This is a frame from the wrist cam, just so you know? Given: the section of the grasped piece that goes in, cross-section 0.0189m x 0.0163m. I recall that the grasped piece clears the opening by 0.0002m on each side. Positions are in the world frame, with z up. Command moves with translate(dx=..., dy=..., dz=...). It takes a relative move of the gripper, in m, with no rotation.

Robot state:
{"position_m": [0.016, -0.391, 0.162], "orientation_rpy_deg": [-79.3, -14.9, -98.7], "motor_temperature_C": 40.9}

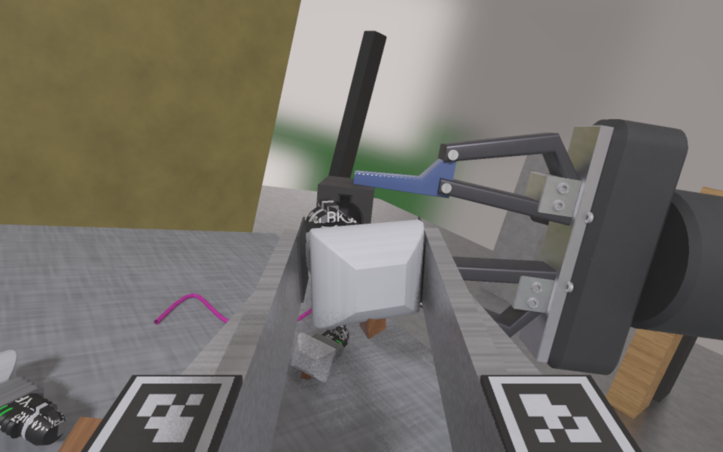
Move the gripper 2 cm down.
translate(dx=0.000, dy=0.000, dz=-0.020)
